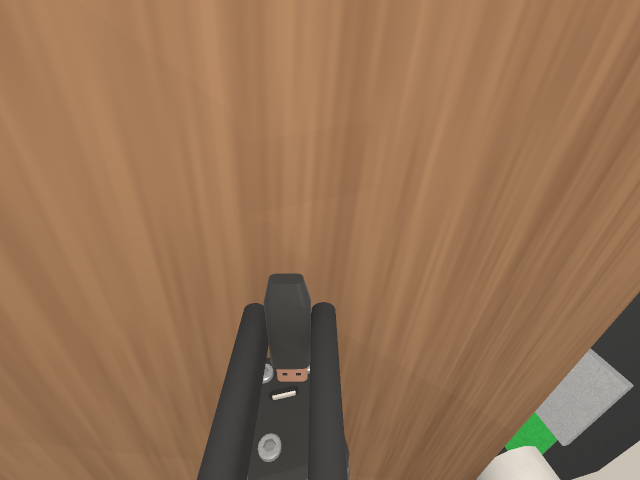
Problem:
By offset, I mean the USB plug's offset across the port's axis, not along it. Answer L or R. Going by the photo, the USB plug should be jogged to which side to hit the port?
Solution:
L
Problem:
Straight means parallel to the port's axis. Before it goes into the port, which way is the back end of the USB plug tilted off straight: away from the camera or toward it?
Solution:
The back end is tilted 3° away from the camera.
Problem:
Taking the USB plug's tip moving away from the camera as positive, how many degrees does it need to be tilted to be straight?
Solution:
3°
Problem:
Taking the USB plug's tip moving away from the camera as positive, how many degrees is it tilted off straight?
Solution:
-3°
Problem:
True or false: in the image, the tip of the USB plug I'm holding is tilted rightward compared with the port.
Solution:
False
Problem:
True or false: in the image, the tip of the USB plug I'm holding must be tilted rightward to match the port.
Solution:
True
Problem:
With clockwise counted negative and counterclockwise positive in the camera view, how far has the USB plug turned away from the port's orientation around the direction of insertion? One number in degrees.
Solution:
-13°
